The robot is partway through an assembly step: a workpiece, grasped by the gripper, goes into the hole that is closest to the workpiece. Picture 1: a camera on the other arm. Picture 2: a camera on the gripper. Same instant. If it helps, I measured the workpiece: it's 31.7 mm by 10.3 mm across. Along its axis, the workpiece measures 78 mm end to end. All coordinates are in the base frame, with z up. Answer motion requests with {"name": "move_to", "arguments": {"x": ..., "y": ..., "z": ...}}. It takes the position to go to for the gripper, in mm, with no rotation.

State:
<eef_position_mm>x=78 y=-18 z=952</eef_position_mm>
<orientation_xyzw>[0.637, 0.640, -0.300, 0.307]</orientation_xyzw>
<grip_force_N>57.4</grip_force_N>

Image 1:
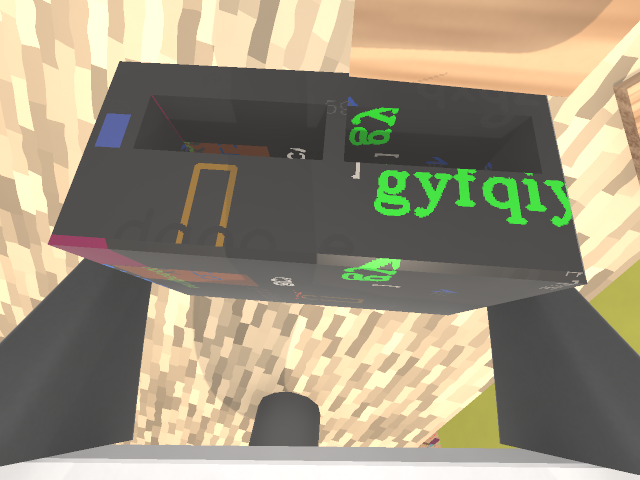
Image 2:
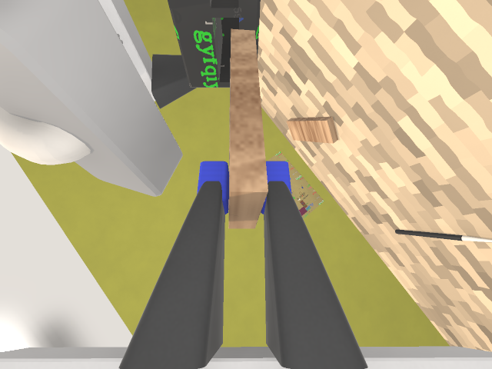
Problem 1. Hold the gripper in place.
{"name": "move_to", "arguments": {"x": 78, "y": -18, "z": 952}}
